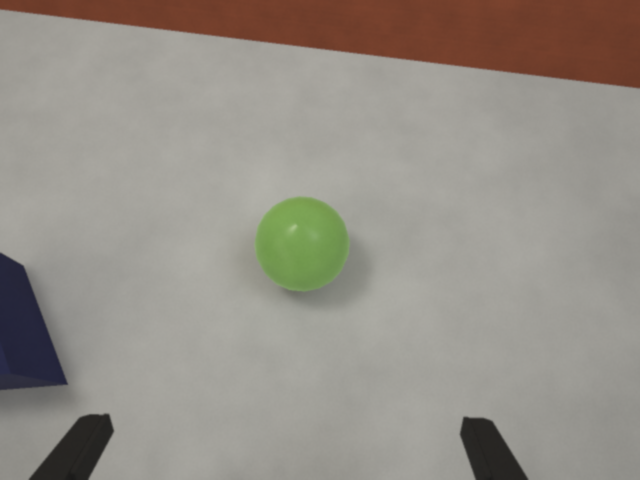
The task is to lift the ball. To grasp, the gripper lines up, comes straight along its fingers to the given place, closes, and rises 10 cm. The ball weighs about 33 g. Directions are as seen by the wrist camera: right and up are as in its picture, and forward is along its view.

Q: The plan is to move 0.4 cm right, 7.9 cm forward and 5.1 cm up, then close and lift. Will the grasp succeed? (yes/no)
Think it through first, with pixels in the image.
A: Open fingertips: (198, 250) and (414, 252)
Their height above the table: 2.4 cm
Way in: clear.
The fingers overlap it by 2.0 cm from their tips.
Width at the pads: 4.5 cm
Once gripped, the pads press on it about 10° from head-on.
Weight: about 33 g
Center of mass: (302, 243)
The pads can hold that.
Answer: yes

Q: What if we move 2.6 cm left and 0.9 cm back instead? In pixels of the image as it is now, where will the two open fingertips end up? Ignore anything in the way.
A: (4, 435) and (379, 439)

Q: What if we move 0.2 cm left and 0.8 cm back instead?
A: (91, 433) and (463, 437)

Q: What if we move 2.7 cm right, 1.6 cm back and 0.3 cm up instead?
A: (183, 436) and (583, 440)
